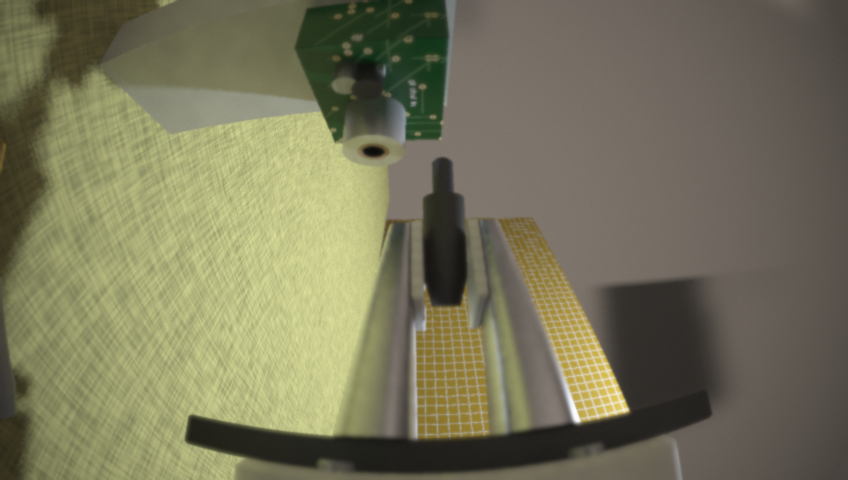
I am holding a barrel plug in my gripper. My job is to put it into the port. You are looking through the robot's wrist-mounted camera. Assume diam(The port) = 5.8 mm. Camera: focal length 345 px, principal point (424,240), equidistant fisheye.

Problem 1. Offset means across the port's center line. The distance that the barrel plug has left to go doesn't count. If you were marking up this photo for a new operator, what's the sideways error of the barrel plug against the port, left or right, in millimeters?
Right, 17.5 mm

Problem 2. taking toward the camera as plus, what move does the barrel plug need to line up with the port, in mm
+4.5 mm

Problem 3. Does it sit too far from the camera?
Yes.

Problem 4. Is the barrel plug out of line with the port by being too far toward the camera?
No
